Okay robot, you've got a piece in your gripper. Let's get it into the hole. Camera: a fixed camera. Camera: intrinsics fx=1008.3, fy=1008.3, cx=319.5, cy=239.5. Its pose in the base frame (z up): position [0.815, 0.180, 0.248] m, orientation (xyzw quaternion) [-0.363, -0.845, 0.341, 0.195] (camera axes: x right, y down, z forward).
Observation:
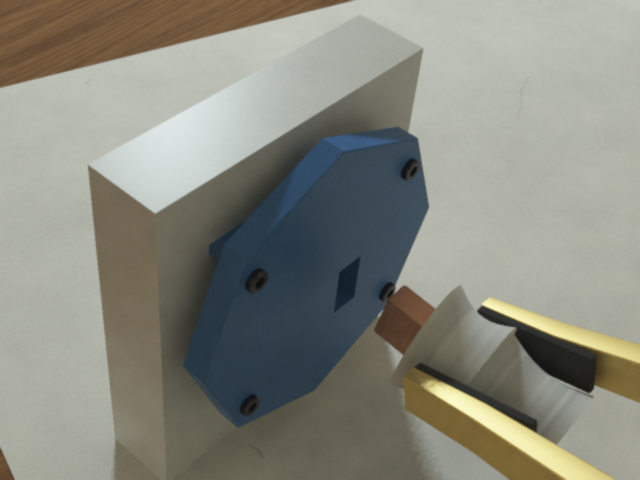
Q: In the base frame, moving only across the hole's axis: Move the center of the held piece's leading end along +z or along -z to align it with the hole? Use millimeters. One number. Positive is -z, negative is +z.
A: 0
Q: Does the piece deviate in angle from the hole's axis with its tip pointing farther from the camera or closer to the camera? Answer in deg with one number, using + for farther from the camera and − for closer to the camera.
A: -10
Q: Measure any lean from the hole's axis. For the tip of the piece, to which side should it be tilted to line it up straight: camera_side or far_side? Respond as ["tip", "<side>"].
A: ["tip", "far_side"]
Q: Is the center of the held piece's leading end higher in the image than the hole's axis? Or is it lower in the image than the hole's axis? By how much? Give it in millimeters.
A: 1 mm higher
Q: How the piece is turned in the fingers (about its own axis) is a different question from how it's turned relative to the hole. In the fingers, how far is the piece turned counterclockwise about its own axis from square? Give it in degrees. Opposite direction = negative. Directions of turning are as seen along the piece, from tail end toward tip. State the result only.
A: 0
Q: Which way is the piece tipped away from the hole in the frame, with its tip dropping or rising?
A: rising
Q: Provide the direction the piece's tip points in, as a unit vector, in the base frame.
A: [0.05, -0.98, 0.18]
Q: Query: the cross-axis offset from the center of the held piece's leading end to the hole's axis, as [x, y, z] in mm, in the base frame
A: [1.6, 0.0, 0.1]
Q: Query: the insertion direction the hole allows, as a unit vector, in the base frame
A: [0.00, -1.00, 0.00]
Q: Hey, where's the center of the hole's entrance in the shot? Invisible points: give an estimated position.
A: (347, 284)
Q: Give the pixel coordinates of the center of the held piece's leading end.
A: (388, 307)
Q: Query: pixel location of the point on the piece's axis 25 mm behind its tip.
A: (462, 366)
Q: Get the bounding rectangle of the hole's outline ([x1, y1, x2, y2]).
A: [333, 255, 360, 313]
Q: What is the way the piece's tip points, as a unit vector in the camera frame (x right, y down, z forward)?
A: [-0.75, -0.60, 0.27]
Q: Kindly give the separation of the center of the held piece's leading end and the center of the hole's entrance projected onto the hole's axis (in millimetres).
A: 13
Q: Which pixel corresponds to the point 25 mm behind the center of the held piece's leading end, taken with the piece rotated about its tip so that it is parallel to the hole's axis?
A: (464, 359)
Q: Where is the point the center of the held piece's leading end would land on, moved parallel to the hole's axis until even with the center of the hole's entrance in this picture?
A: (350, 281)
